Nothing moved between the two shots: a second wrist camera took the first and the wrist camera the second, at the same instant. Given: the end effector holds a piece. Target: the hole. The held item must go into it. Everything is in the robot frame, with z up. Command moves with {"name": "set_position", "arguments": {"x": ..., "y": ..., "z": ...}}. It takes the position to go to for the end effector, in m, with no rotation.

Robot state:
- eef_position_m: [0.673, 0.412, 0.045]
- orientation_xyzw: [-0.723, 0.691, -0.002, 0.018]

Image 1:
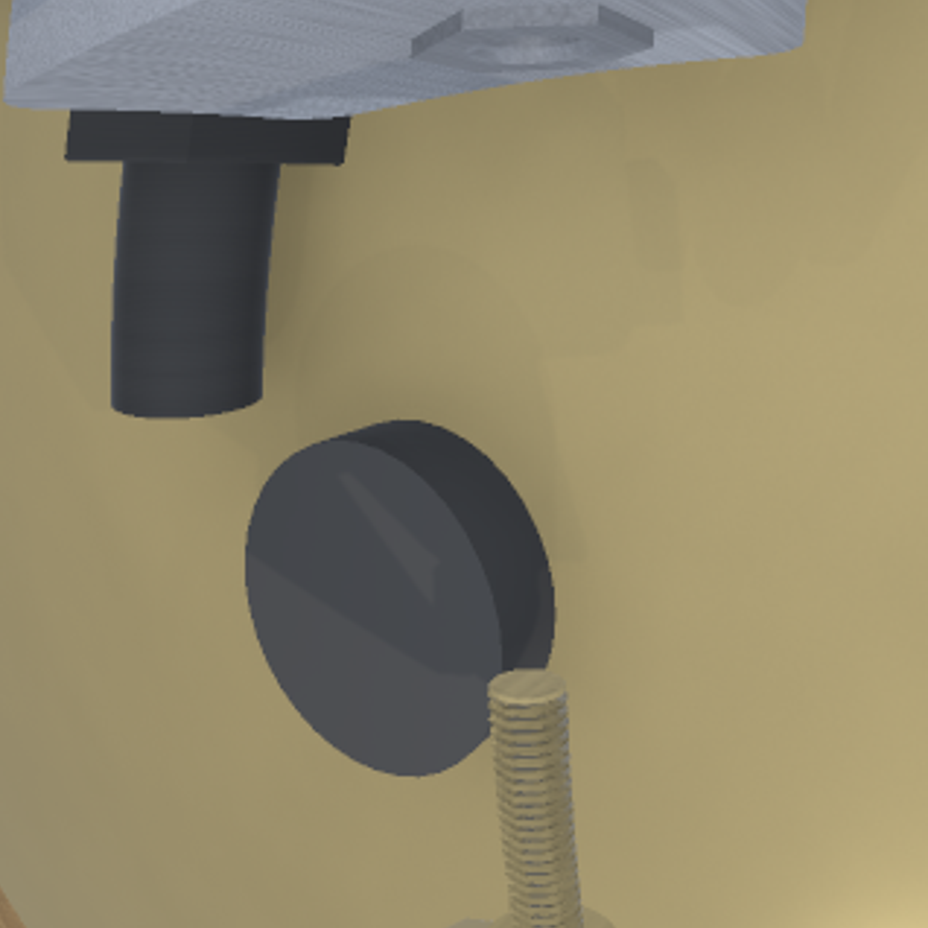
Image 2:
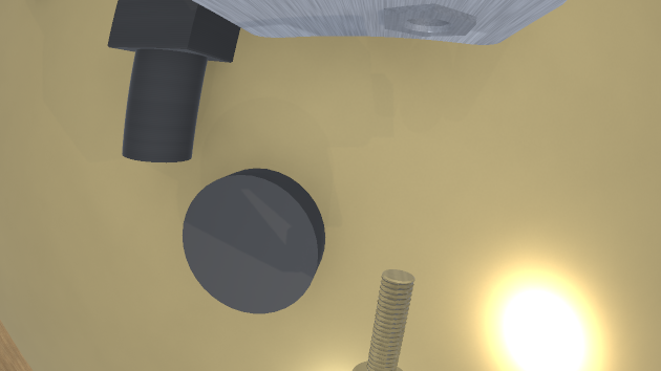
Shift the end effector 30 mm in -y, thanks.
{"name": "set_position", "arguments": {"x": 0.673, "y": 0.382, "z": 0.045}}
